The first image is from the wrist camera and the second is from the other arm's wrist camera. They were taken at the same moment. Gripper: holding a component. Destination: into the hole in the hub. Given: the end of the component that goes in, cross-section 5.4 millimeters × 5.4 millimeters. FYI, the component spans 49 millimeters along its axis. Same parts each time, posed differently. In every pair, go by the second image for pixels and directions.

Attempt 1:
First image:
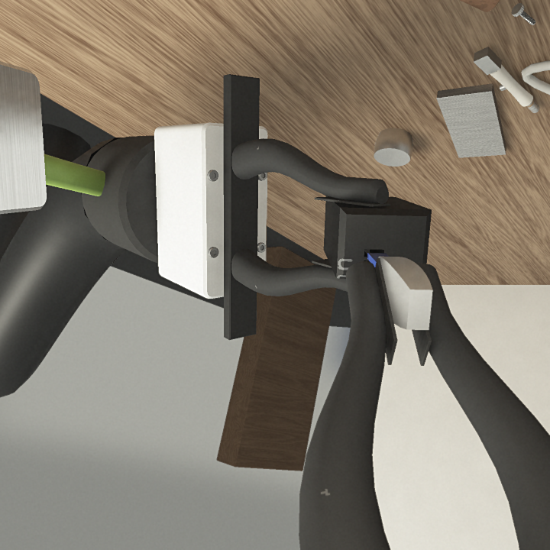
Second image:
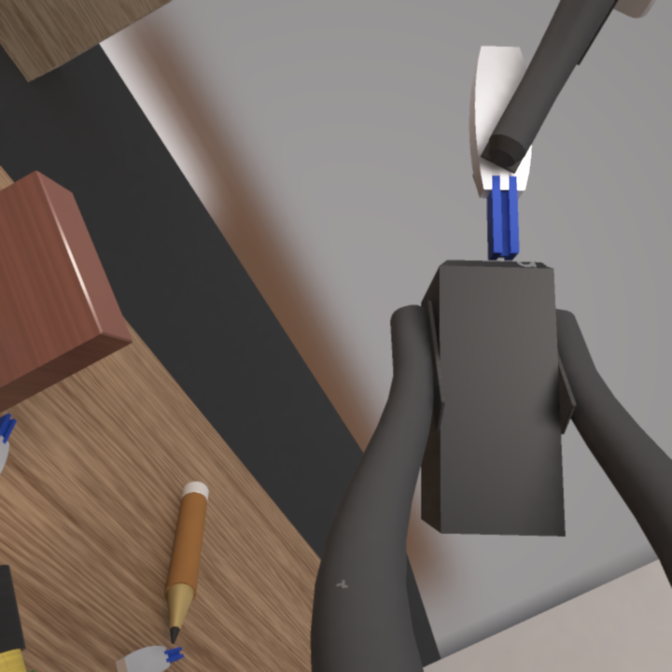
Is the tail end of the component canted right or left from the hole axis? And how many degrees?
0°

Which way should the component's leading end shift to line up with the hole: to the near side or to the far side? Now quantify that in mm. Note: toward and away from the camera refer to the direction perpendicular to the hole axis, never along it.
0.0 mm

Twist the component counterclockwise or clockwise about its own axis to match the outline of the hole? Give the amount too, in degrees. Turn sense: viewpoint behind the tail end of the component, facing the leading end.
0°

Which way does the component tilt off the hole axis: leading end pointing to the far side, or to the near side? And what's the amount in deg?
0°

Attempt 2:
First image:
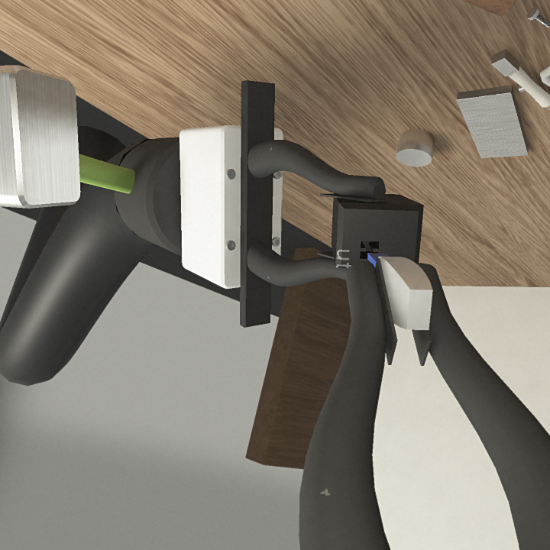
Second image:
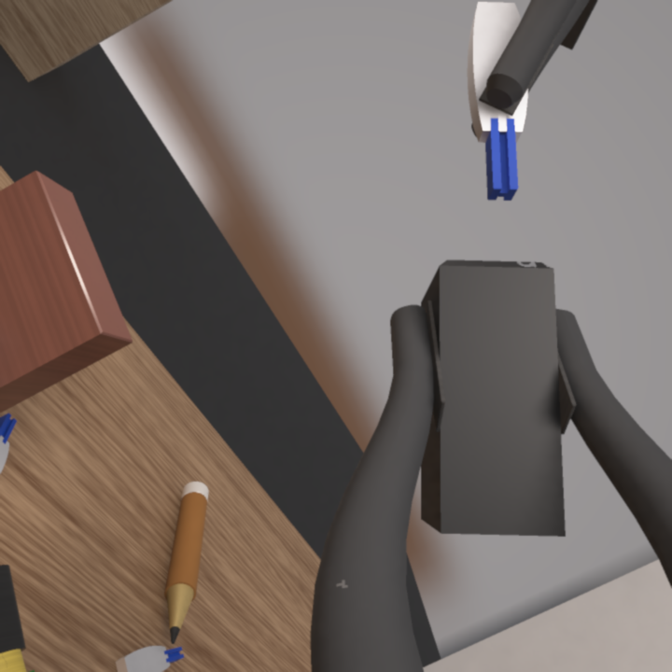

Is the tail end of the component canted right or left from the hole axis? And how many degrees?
1° left

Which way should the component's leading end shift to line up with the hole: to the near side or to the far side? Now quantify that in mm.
0.2 mm to the near side

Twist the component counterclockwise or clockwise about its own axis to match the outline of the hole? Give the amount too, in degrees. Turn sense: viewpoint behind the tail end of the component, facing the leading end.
0°

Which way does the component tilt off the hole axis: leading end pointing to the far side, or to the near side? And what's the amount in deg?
4° to the near side
